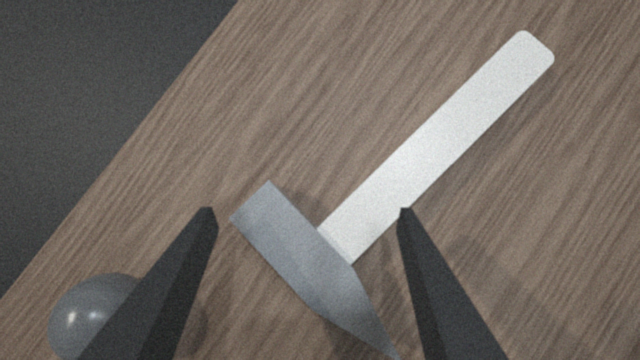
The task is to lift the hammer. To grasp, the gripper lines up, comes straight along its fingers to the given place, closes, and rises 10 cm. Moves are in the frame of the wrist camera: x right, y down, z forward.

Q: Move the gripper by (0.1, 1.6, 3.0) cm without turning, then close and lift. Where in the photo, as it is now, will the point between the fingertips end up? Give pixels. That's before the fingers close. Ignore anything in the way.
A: (311, 241)

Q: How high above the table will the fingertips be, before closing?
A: 1.1 cm

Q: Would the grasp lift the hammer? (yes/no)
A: yes
